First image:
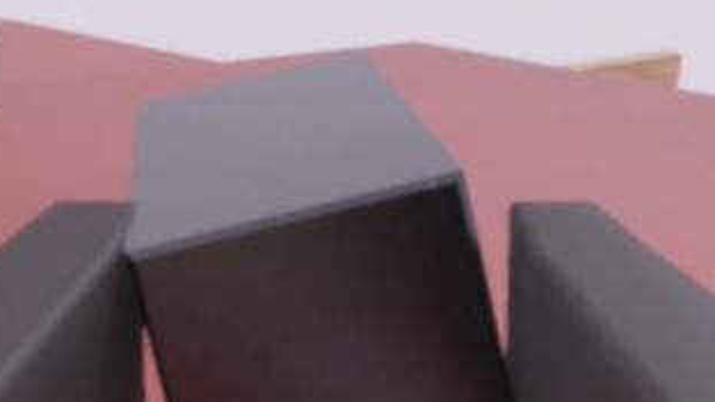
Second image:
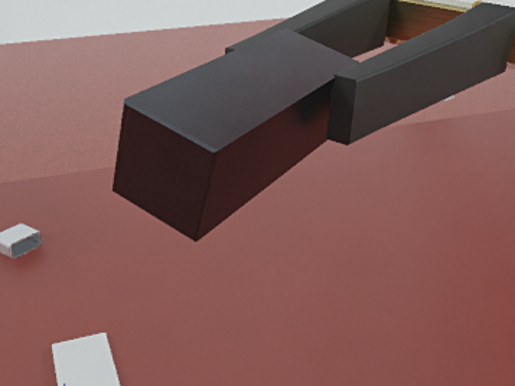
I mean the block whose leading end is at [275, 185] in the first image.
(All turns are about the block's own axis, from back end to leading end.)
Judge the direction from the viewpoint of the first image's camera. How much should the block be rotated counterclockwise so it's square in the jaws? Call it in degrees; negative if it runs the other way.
-13
